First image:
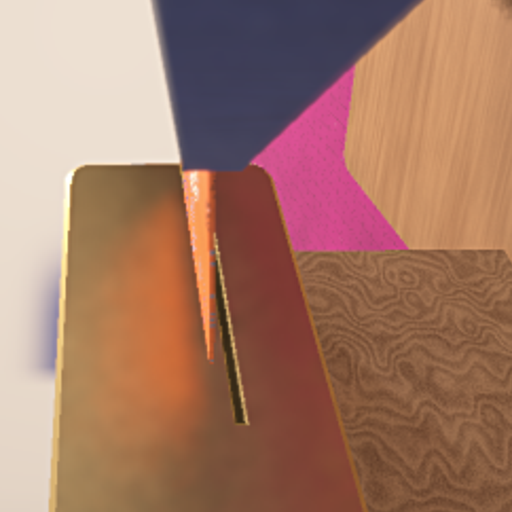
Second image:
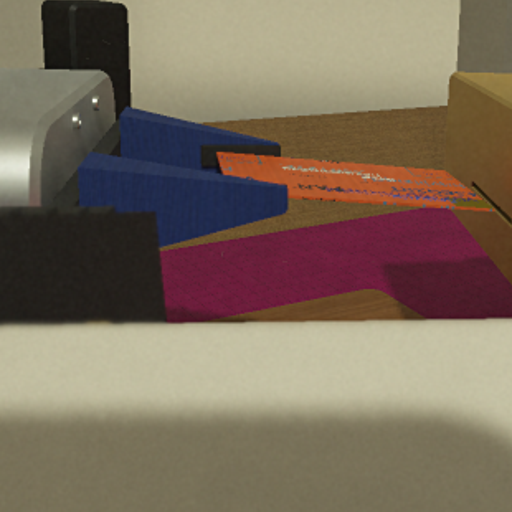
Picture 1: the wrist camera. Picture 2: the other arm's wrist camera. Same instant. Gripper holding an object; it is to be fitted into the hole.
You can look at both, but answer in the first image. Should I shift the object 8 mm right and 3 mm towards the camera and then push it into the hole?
Not yet. Swing the object's tail end 8° right and 3° towards the camera, pivoting on its tip. Then make that move, and slide it straight in.
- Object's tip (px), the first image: [194, 247]
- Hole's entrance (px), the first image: [219, 291]
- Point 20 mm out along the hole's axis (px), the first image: [230, 249]
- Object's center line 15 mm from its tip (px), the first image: [192, 208]
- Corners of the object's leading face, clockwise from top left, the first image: [180, 167], [183, 167], [213, 357], [208, 357]
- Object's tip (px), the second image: [468, 189]
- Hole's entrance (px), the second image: [490, 202]
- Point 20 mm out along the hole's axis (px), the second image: [437, 202]
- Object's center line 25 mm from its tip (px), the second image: [402, 184]
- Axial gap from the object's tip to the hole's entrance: 10 mm
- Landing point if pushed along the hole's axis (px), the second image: [495, 189]
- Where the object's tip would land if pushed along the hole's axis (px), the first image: [190, 269]
